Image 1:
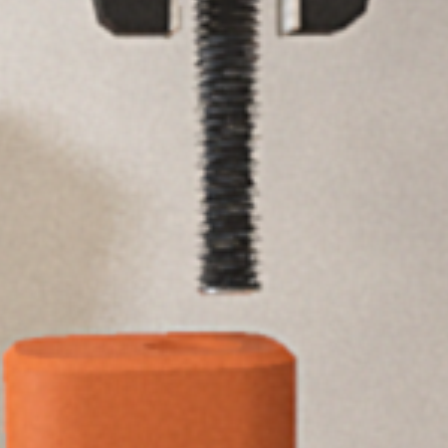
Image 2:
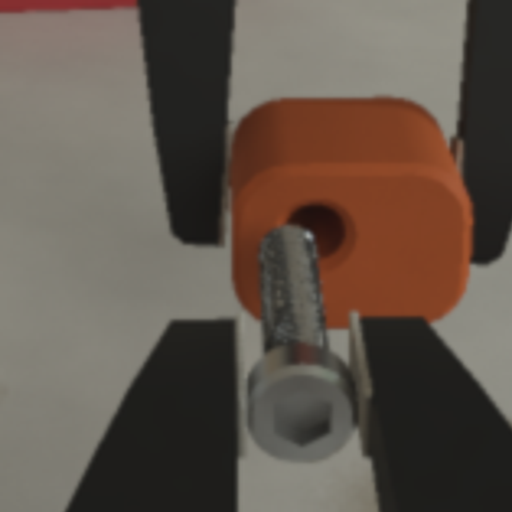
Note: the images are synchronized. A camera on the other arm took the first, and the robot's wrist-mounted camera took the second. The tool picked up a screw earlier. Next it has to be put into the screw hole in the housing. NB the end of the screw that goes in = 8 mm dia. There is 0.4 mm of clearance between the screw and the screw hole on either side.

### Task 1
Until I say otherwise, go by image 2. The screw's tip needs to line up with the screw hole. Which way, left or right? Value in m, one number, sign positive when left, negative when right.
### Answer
-0.004
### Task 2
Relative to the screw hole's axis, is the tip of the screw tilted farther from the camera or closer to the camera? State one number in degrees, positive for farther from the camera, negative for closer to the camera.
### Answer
0
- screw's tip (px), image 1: [228, 291]
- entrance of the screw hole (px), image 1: [192, 345]
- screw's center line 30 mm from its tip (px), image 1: [226, 27]
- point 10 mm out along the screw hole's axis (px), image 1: [191, 259]
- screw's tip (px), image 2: [286, 250]
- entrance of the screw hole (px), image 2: [315, 236]
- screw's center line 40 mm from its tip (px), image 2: [300, 401]
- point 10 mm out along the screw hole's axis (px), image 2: [319, 267]
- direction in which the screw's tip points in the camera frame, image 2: [-0.01, -0.36, 0.93]
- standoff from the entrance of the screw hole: 0.006 m
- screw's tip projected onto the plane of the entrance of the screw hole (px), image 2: [285, 231]
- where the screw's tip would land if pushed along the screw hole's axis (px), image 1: [229, 344]
